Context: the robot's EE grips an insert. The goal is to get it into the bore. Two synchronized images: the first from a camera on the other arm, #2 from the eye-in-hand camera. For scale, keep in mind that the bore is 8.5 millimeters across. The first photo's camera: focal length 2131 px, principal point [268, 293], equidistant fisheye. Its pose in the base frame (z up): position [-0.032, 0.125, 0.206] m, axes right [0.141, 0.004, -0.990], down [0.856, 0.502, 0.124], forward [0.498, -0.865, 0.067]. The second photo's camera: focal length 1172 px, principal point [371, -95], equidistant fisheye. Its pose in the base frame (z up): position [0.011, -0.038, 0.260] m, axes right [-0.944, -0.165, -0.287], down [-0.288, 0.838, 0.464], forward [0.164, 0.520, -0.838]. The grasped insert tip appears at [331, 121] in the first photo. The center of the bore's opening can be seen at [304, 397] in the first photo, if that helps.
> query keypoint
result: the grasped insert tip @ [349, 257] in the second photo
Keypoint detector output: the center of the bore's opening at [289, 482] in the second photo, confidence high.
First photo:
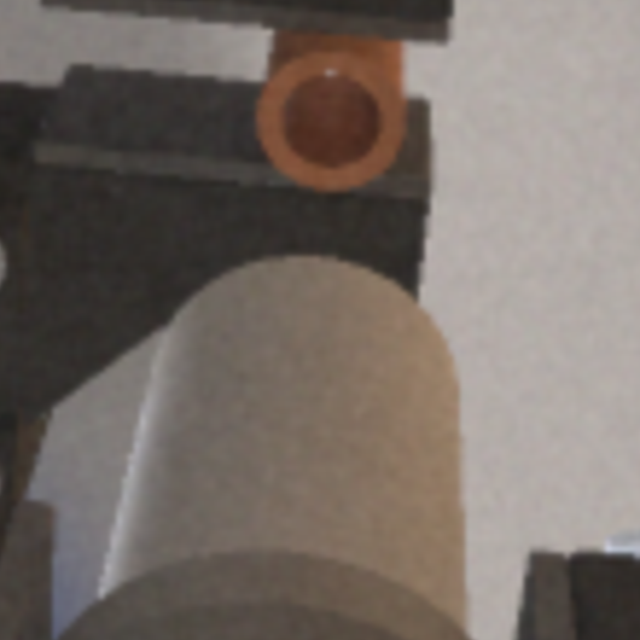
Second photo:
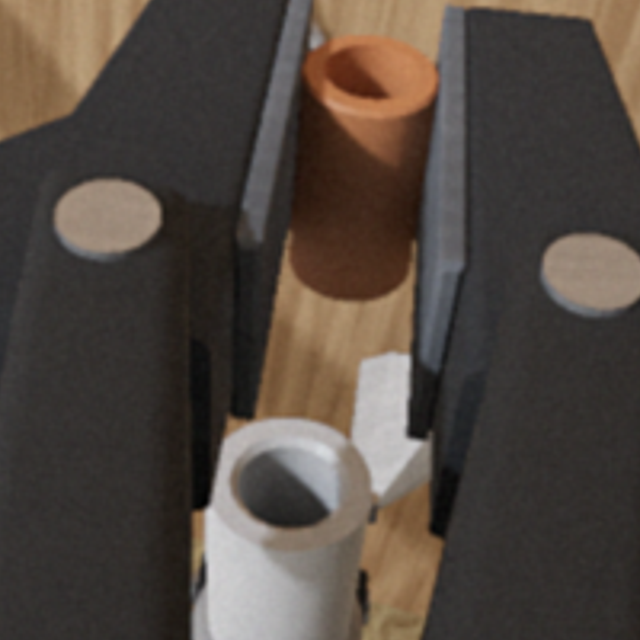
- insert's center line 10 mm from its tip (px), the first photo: [336, 61]
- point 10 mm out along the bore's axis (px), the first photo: [314, 299]
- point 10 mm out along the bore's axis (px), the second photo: [295, 409]
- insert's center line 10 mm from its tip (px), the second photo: [363, 140]
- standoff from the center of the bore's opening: 27.0 mm
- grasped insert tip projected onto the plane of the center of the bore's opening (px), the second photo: [323, 486]
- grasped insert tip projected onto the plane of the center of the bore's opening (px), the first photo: [309, 341]
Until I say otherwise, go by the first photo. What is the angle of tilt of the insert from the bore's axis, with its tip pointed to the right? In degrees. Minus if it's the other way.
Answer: 0
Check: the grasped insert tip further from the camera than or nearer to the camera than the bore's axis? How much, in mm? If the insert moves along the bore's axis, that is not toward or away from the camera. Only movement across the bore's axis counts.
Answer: nearer, 2.7 mm
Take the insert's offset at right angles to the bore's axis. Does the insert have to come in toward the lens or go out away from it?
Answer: out
